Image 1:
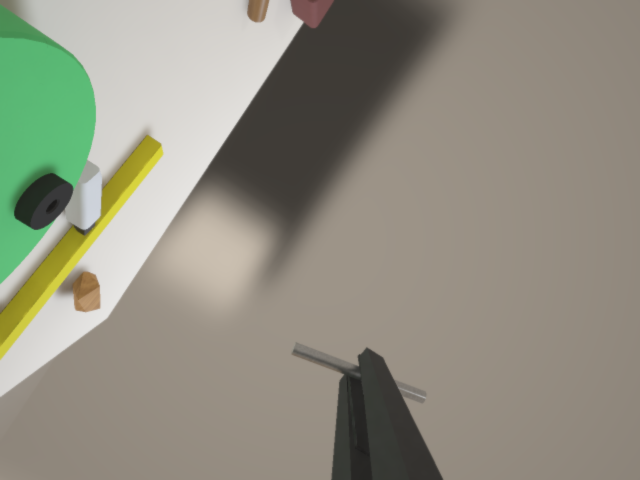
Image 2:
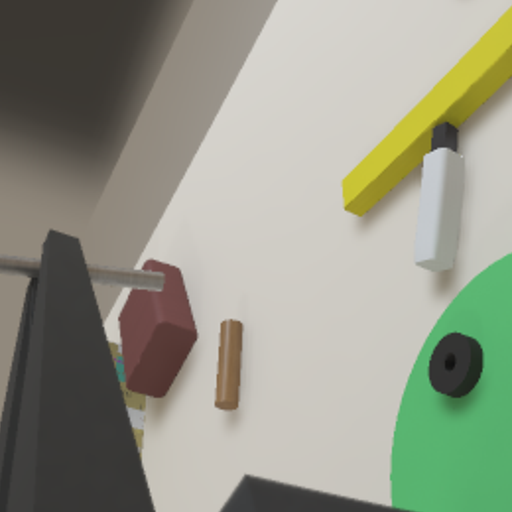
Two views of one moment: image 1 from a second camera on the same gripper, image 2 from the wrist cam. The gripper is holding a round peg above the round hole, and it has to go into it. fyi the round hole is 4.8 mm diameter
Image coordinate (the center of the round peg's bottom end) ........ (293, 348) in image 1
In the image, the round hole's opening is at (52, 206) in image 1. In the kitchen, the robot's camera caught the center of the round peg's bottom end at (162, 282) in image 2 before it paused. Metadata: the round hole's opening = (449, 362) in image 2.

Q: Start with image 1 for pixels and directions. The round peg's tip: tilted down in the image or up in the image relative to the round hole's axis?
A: down
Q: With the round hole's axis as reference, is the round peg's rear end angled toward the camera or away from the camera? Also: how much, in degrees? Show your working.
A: If it were straight, the round peg would be seen about 103° from end-on
It's seen about 97° from end-on
Its rear end leans 103 - 97 = 6° toward the camera, so its tip points away from the camera
Answer: toward, 6 degrees
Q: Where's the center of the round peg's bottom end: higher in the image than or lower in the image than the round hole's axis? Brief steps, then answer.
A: Tip at (293, 348), round hole at (52, 206)
Gap along the axis ≈ 87.5 mm
Pushed straight in, it lands at (52, 200)
Its miss has a component of 5.6 px up in the image
Scale that way ≈ 3.42 px/mm
Offset = 5.6 / 3.42 = 1.6 mm
Answer: higher
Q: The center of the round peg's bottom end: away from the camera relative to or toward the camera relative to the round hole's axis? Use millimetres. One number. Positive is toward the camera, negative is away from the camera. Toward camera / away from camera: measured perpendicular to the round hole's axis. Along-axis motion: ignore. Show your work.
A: Image 1: tip at (293, 348), round hole at (52, 206)
Image 2: tip at (162, 282), round hole at (449, 362)
Let g be the gap along the axis, d the offset away from image 1's camera, and s the offset downward in image 1
s ≈ -1.6 mm
In image 1 it looks 80.7 mm out along the axis: 0.94 g + 0.35 d = 80.7
In image 2 it looks 3.5 mm across the axis (down is positive): -0.79 d - 0.61 s = 3.5
Solving: g = 87.0 mm, d = -3.2 mm
Answer: 3.2
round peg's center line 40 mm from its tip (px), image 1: (401, 389)
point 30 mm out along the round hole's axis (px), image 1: (139, 259)
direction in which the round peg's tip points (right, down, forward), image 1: [-0.92, -0.37, -0.10]
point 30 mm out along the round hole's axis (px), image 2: (367, 334)
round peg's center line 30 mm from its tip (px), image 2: (30, 267)
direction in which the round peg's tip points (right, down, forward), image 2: [0.99, 0.10, 0.10]
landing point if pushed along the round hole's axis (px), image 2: (446, 375)
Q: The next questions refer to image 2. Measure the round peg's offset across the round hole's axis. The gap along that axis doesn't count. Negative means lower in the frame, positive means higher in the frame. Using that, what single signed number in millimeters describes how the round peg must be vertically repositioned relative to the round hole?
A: +3.5 mm
